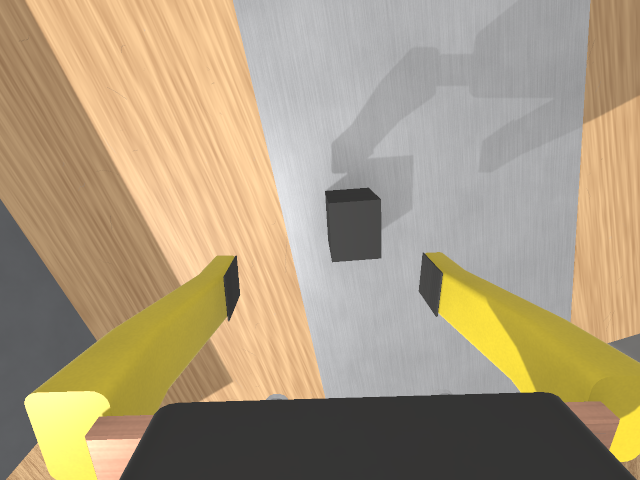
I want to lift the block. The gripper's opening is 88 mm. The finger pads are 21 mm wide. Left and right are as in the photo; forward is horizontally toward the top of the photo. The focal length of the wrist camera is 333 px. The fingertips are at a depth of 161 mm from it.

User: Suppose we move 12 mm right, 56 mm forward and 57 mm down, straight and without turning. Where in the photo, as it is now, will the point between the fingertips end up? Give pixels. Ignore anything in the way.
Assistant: (344, 147)

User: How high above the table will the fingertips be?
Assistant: 31 mm

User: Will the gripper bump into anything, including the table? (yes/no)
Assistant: no

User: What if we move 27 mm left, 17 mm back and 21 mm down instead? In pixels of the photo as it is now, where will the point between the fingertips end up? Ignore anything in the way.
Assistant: (279, 286)

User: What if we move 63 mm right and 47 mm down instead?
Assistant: (426, 241)

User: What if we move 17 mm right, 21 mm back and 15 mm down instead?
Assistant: (358, 297)

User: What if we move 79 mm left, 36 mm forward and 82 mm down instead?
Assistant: (205, 175)
